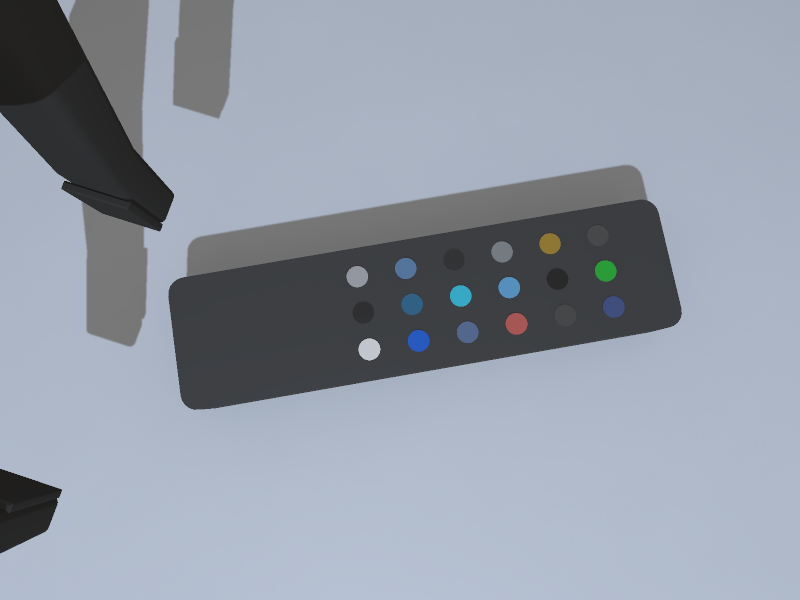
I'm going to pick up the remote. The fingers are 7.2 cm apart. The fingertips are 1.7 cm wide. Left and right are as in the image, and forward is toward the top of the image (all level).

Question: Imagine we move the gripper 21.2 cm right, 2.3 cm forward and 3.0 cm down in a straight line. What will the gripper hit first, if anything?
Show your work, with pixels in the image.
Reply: Path of the gripper's tip: [83, 347] to [797, 282]
Height above the table: 5.1 cm to 2.2 cm
Nothing is in the way.
Answer: Nothing
